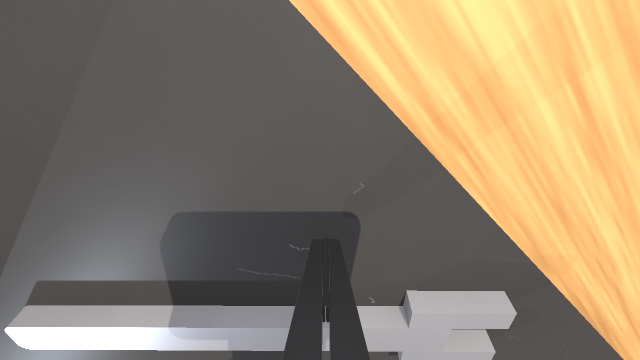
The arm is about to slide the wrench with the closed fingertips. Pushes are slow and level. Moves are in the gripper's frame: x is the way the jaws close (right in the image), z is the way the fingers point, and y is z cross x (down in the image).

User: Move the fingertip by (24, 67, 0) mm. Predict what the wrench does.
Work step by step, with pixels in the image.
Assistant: The push goes from (325, 244) to (381, 355).
In the image, it goes mostly down.
The center of mass is at (277, 328).
The push's line passes right of the center of mass.
Pushing down, right of the center of mass, turns it clockwise.
Answer: It slides, and turns clockwise by about 15° (seen from above).
